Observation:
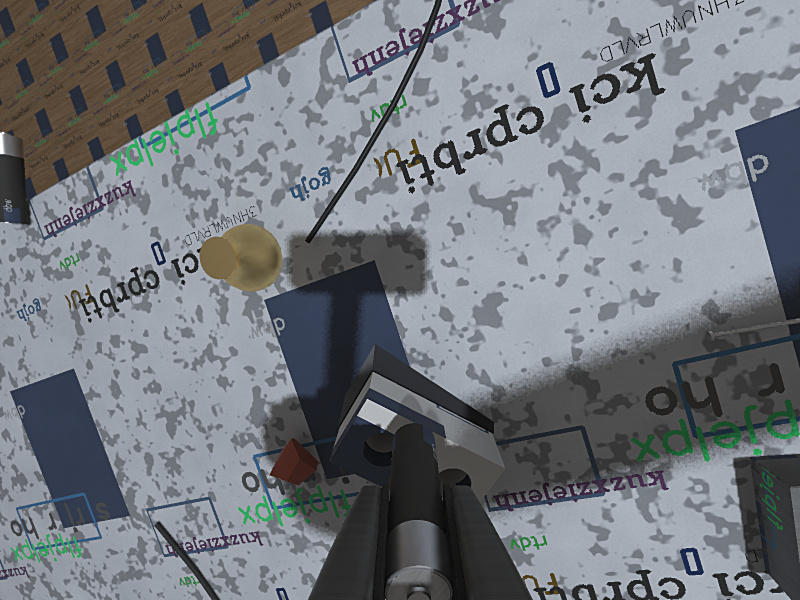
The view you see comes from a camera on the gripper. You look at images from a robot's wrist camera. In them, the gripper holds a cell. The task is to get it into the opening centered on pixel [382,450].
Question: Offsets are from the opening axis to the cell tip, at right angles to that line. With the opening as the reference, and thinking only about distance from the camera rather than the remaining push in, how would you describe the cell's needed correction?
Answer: Further from the camera

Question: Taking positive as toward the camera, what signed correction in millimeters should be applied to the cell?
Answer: -12 mm

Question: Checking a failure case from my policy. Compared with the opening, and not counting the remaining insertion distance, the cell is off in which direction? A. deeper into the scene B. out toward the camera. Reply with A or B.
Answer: B

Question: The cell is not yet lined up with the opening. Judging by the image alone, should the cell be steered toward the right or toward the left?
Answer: Toward the left
